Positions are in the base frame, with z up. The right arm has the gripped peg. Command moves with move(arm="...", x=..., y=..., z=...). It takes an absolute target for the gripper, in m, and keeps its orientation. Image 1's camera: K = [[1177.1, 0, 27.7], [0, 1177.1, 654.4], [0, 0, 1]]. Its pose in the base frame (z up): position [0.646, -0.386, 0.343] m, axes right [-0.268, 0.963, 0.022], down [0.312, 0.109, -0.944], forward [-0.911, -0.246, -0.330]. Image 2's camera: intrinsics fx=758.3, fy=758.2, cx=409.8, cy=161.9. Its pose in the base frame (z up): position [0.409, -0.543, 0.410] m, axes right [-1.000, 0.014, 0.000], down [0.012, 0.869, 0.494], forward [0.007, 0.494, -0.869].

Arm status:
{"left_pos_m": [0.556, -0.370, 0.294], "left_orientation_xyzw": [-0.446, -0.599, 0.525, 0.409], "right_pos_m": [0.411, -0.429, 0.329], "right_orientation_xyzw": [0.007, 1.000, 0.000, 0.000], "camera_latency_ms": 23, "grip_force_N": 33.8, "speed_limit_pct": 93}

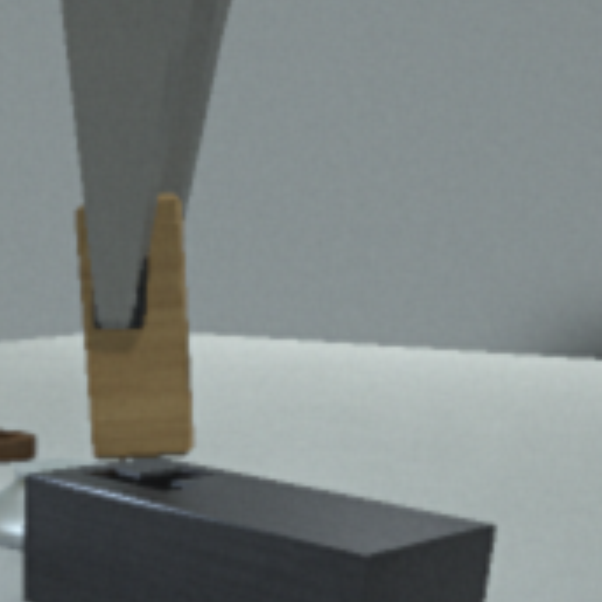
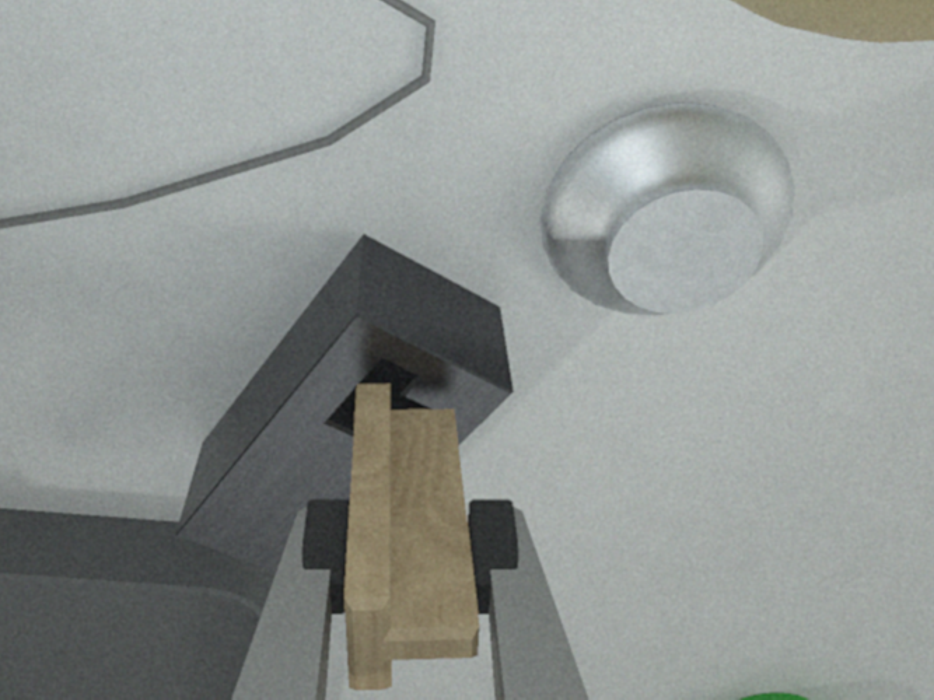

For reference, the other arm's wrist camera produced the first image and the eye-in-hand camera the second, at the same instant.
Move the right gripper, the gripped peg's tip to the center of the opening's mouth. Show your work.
Now at [0.411, -0.429, 0.329]
Move by [0.002, 0.003, -0.004]
x: 0.411 + 0.002 = 0.413
y: -0.429 + 0.003 = -0.426
z: 0.329 - 0.004 = 0.325
Answer: move(arm="right", x=0.413, y=-0.426, z=0.325)
